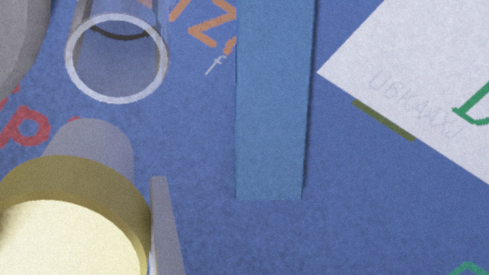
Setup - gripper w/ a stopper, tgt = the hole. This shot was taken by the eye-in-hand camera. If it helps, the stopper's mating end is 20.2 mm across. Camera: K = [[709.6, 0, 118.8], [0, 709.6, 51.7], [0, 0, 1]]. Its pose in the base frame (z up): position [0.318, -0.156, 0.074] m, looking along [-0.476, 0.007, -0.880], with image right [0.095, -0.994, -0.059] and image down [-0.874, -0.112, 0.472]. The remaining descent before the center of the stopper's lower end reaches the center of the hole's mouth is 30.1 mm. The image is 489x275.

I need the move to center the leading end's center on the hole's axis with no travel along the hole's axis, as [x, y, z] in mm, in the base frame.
[4.7, -2.4, 0.0]
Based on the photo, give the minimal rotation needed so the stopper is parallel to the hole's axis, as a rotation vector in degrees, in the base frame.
[5, 1, 0]
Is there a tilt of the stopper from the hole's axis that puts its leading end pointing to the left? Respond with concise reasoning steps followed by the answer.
Leading end at (92, 152)
20 mm back along its center line: (71, 221)
If it were straight, that would be at (81, 221)
The difference has a component of 9.9 px to the left
At about 5.78 px/mm, that's 9.9 / 5.78 = 1.7 mm
Its back end leans asin(1.7 / 20) = 5° that way, so its leading end points to the right
So: No
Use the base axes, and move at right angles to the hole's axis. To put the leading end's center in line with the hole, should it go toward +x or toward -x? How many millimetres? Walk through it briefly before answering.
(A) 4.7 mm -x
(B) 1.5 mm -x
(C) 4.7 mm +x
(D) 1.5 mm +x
Move to the right ≈ 2.2 mm, along [-0.03, -1.00, 0.00]
Move further from the camera ≈ -4.8 mm, along [-1.00, 0.03, 0.00]
x: 2.2 × -0.03 + -4.8 × -1.0 = 4.7 mm
So: C
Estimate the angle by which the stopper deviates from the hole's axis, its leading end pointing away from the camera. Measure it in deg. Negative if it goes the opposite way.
-1
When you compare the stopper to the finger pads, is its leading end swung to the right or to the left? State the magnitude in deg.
Right, 8°
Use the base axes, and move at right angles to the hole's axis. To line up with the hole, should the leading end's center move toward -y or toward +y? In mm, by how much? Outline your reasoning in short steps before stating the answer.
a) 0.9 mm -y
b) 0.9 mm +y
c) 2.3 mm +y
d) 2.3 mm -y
Move to the right ≈ 2.2 mm, along [-0.03, -1.00, 0.00]
Move further from the camera ≈ -4.8 mm, along [-1.00, 0.03, 0.00]
y: 2.2 × -1.0 + -4.8 × 0.03 = -2.3 mm
So: d
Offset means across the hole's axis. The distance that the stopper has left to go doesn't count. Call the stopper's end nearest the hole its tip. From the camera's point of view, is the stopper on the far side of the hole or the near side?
The far side
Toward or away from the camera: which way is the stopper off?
Away from the camera
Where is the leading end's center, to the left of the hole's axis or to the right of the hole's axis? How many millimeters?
Left, 2.2 mm
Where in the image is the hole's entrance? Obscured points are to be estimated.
(116, 59)
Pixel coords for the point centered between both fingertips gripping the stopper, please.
(70, 200)
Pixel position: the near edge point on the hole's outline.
(122, 20)
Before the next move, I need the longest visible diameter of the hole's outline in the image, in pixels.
88 px
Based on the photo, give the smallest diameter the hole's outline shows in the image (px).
77 px
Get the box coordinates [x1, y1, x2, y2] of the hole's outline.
[72, 20, 160, 97]
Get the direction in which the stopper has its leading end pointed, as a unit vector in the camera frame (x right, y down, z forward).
[0.15, -0.48, 0.87]
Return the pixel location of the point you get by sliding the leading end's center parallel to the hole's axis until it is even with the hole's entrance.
(104, 76)
